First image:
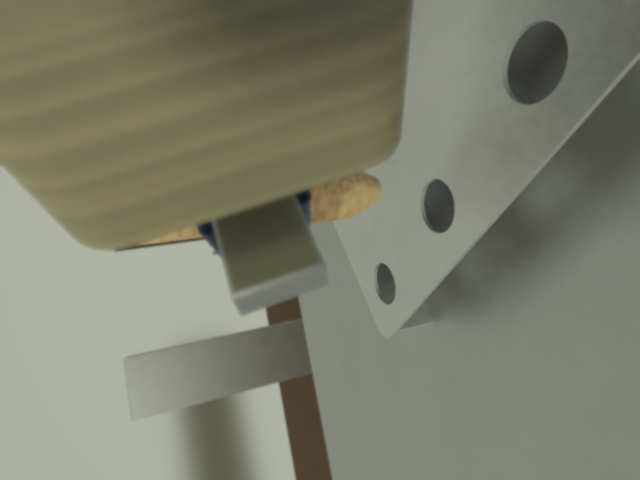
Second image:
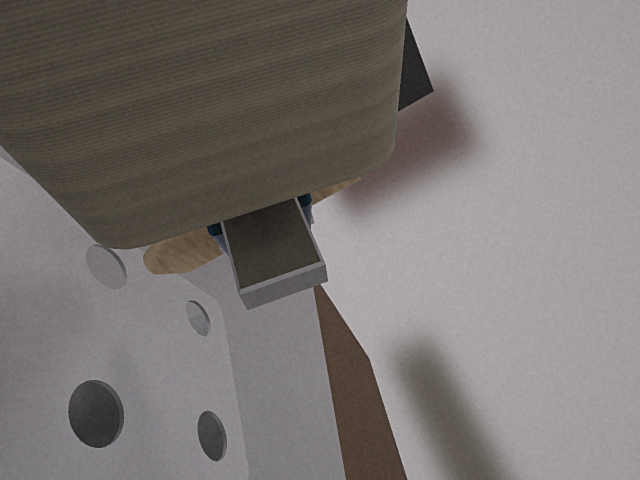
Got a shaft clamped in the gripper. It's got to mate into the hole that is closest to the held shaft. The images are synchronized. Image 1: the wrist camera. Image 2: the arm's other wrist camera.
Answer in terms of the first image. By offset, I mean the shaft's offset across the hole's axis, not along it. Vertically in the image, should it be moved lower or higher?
Lower
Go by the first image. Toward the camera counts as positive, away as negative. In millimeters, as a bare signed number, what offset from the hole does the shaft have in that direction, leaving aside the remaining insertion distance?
-7.1
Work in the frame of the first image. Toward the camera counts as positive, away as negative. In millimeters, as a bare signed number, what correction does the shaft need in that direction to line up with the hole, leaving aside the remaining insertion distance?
7.1
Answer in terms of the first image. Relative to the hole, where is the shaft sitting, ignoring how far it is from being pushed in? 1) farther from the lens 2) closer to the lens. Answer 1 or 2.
1
